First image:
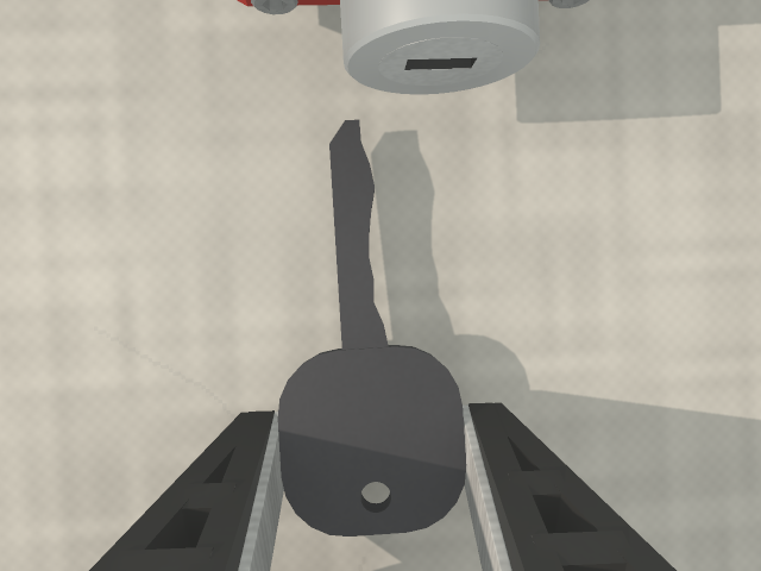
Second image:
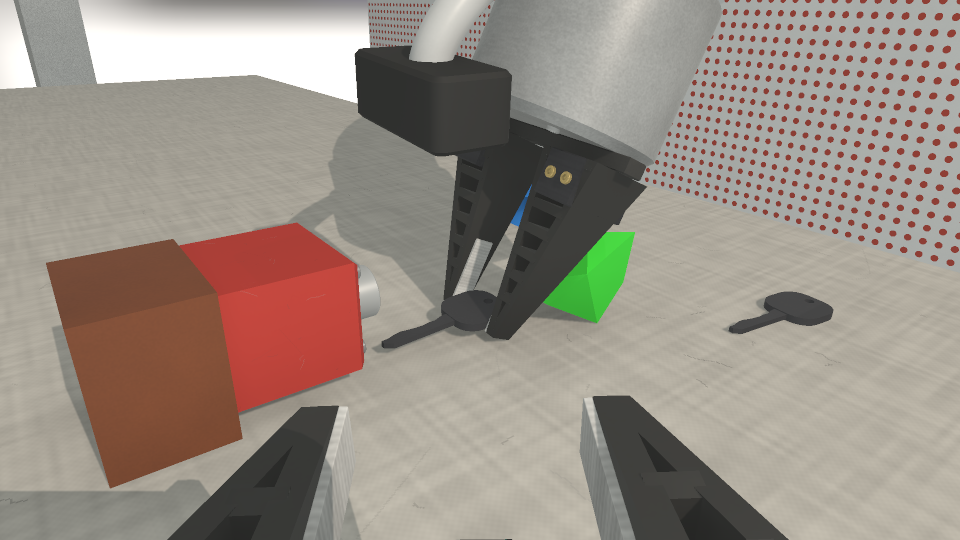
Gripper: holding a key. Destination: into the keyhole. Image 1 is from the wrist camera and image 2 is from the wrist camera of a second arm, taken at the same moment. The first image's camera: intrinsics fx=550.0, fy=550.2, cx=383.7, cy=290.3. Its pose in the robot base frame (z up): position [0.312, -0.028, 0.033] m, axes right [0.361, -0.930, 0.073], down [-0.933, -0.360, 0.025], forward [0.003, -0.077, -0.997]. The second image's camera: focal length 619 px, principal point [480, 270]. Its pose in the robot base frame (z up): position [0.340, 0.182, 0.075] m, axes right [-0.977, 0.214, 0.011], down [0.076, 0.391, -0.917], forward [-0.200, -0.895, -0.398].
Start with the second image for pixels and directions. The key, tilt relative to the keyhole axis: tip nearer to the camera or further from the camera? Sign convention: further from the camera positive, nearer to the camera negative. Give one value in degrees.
+1

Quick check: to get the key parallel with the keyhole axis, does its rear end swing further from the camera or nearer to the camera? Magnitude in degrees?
further, 1°

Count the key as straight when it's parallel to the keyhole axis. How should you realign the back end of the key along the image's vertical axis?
Tilt it down

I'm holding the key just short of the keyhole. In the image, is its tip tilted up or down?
Down
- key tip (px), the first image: [352, 122]
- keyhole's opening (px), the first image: [440, 63]
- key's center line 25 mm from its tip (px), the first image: [364, 308]
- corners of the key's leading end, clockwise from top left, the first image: [344, 120], [359, 119], [359, 125], [345, 125]
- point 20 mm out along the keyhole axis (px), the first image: [450, 262]
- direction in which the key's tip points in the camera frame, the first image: [-0.06, -1.00, 0.02]
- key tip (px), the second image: [382, 344]
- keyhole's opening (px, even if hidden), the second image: [368, 289]
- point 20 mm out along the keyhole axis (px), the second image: [414, 277]
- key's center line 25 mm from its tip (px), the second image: [438, 323]
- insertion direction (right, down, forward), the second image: [-0.80, 0.23, -0.55]
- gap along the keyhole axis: 0.0 cm
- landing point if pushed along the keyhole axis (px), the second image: [382, 345]
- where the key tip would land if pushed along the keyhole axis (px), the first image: [352, 121]
